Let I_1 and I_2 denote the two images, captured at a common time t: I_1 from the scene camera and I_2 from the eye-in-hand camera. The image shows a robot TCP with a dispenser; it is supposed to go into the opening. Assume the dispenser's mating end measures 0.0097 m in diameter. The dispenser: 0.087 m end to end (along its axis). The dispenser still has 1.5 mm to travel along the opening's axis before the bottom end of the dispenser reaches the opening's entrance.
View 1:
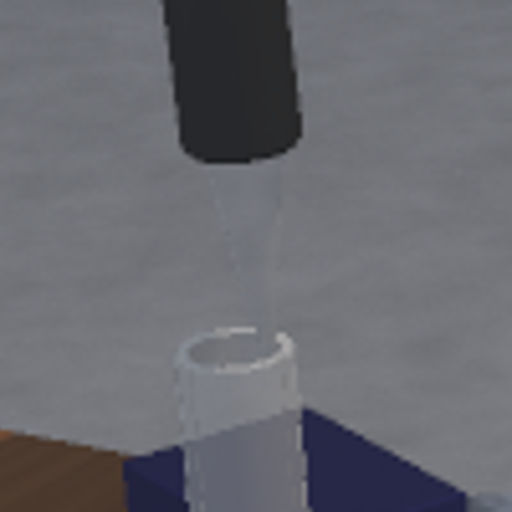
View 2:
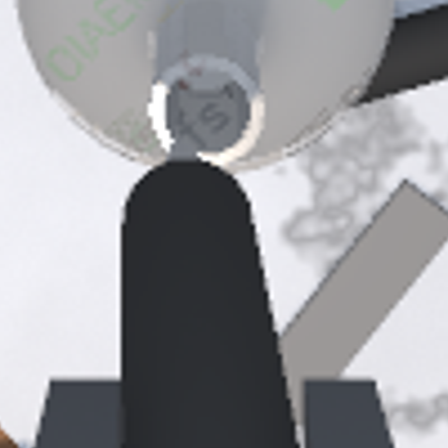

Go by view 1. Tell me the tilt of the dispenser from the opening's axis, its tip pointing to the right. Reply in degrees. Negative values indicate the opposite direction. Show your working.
Tip at (267, 344)
30 mm back along its center line: (237, 104)
If it were straight, that would be at (245, 106)
The difference has a component of 7.8 px to the left
At about 8.53 px/mm, that's 7.8 / 8.53 = 0.9 mm
Its tail end leans asin(0.9 / 30) = 2° that way, so its tip points to the right
Final answer: 2
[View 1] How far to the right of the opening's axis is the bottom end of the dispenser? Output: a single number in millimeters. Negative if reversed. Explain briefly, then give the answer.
Tip at (267, 344), opening at (233, 350)
Gap along the axis ≈ 1.5 mm
Pushed straight in, it lands at (268, 355)
Its miss has a component of 33.6 px to the right
Scale that way ≈ 8.37 px/mm
Offset = 33.6 / 8.37 = 4.0 mm
Final answer: 4.0
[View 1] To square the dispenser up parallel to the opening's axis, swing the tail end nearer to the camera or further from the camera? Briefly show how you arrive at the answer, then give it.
Tip at (267, 344)
30 mm back along its center line: (237, 104)
If it were straight, that would be at (245, 106)
The difference has a component of 3.3 px further from the camera
At about 2.64 px/mm, that's 3.3 / 2.64 = 1.2 mm
Its tail end leans asin(1.2 / 30) = 2° that way, so its tip points nearer to the camera
Final answer: nearer
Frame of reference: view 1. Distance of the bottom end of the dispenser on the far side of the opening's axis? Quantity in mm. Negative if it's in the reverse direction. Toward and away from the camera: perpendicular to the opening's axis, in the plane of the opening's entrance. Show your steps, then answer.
View 1: tip at (267, 344), opening at (233, 350)
View 2: tip at (179, 143), opening at (207, 111)
Let g be the gap along the axis, d the offset away from view 1's camera, and s the offset to the right in view 1
s ≈ 4.0 mm
In view 1 it looks 0.3 mm out along the axis: 0.93 g + 0.36 d = 0.3
In view 2 it looks -3.5 mm across the axis (right is positive): 0.99 d - 0.13 s = -3.5
Solving: g = 1.5 mm, d = -3.0 mm
Final answer: -3.0
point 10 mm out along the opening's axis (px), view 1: (226, 272)
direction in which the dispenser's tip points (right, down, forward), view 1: [0.10, 0.95, 0.29]
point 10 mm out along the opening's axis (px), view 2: (207, 140)
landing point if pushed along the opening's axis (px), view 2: (179, 139)
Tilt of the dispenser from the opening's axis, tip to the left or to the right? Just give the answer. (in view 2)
left
